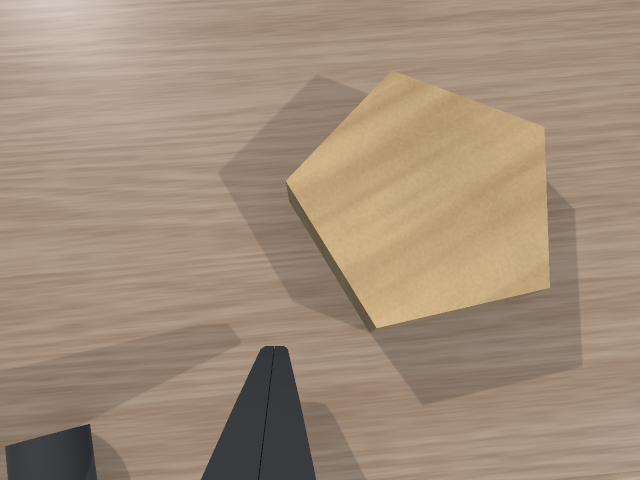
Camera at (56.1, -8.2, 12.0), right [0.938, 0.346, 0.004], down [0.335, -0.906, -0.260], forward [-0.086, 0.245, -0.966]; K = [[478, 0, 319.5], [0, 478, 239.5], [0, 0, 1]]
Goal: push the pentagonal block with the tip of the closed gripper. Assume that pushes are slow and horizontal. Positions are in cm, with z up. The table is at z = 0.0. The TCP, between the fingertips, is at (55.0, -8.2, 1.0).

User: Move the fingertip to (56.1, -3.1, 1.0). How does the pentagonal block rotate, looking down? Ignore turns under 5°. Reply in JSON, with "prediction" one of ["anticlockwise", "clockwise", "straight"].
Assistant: {"prediction": "clockwise"}

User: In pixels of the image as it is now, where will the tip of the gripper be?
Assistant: (389, 171)

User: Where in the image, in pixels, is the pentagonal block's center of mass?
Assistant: (422, 203)

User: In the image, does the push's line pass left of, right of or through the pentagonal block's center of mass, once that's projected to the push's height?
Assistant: Left of it

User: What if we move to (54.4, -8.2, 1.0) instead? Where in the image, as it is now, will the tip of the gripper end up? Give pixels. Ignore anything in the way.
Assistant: (249, 342)

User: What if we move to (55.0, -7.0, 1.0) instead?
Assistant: (294, 302)
